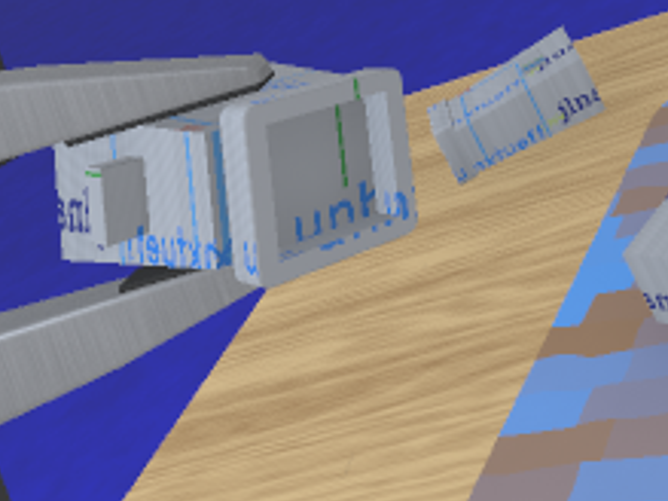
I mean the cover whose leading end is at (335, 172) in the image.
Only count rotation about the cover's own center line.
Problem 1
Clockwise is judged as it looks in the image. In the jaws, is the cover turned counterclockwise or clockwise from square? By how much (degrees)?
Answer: clockwise, 14°
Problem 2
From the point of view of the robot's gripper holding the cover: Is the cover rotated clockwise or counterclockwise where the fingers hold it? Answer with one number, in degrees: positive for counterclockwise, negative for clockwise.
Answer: 14
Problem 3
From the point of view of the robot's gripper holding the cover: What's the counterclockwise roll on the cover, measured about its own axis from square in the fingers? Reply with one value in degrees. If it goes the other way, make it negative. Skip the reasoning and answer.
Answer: 14
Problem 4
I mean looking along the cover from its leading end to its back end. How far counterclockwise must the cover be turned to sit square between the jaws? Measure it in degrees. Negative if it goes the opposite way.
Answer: 14
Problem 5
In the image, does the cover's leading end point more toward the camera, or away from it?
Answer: toward
